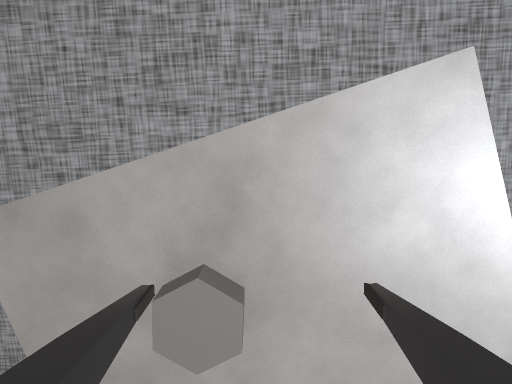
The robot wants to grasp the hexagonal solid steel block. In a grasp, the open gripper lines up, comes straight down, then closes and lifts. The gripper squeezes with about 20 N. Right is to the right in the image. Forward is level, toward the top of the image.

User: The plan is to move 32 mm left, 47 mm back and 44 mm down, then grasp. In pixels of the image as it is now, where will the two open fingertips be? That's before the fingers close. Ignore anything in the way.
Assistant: (126, 332) and (276, 331)

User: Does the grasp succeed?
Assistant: Yes.

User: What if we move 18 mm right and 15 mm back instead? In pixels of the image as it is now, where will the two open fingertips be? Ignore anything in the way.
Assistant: (198, 324) and (404, 322)

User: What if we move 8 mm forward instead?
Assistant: (153, 270) and (364, 268)

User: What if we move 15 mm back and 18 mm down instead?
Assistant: (168, 303) and (349, 301)

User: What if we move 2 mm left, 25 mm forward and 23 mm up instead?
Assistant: (122, 248) and (384, 245)

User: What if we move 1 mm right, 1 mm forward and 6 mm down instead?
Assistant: (162, 282) and (362, 280)

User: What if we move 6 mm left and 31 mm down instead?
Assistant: (162, 262) and (331, 260)
